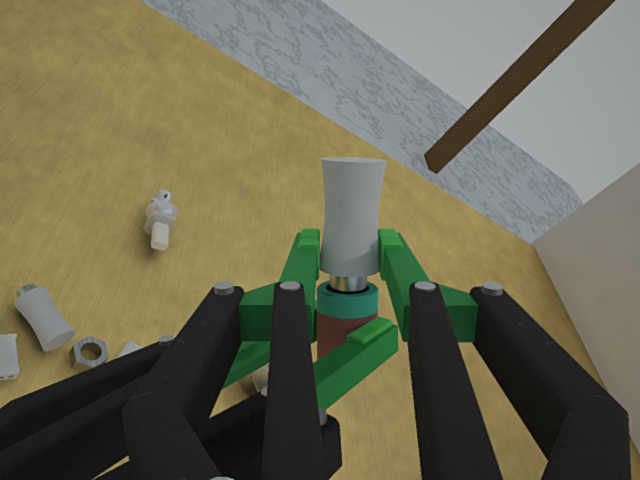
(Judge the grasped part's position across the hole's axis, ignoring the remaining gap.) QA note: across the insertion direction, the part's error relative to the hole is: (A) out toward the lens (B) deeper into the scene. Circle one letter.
A

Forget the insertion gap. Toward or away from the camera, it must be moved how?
Away from the camera

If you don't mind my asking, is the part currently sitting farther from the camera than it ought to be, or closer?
closer

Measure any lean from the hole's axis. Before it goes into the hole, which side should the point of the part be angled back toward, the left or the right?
It should be angled back toward the right.

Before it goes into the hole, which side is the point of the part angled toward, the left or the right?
It's angled toward the left.
